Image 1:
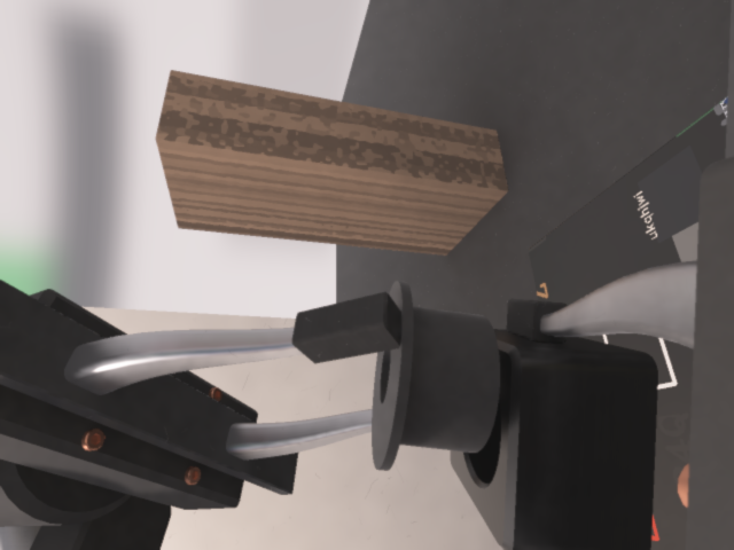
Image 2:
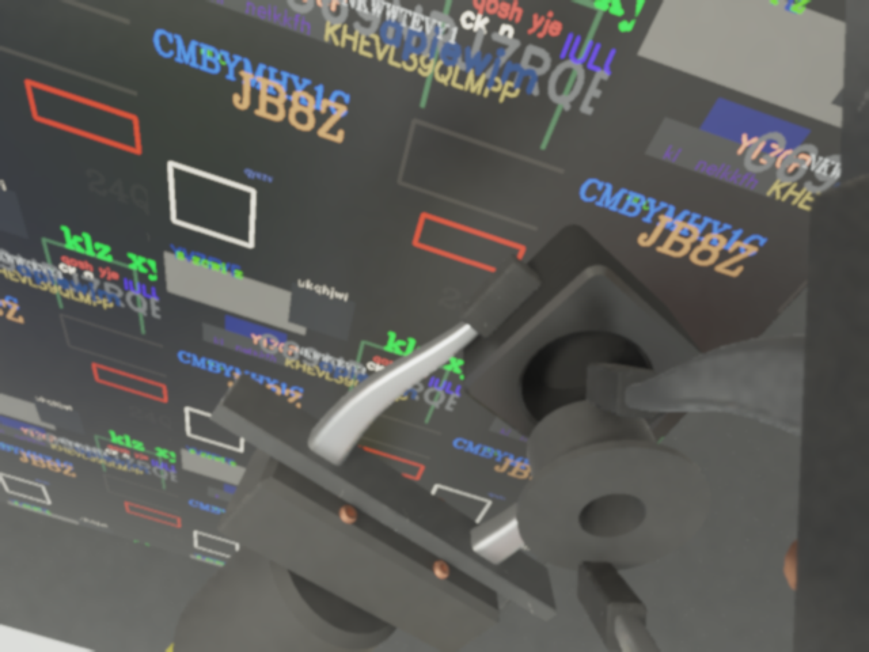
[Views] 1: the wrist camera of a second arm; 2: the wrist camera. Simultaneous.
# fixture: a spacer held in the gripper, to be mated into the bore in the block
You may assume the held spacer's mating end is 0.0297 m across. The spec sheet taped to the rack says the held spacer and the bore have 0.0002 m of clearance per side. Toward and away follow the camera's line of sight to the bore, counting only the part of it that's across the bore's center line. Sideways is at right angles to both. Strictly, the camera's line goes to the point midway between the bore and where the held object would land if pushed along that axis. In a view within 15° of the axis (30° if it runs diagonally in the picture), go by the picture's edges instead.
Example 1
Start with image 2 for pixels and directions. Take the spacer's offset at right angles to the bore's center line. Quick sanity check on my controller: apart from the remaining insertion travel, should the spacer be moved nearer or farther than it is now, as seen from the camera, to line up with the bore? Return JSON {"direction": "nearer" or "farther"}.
{"direction": "nearer"}

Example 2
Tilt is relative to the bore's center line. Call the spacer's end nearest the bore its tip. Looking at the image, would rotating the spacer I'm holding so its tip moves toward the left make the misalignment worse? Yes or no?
Yes

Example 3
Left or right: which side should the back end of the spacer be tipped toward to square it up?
Left

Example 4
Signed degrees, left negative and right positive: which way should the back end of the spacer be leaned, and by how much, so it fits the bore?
-2°

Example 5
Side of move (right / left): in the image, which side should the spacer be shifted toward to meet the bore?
Right

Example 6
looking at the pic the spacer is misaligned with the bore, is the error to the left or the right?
to the left

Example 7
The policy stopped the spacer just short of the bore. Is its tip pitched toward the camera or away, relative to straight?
Its tip is pitched toward the camera.

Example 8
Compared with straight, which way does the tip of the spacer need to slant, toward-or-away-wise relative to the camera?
Away from the camera
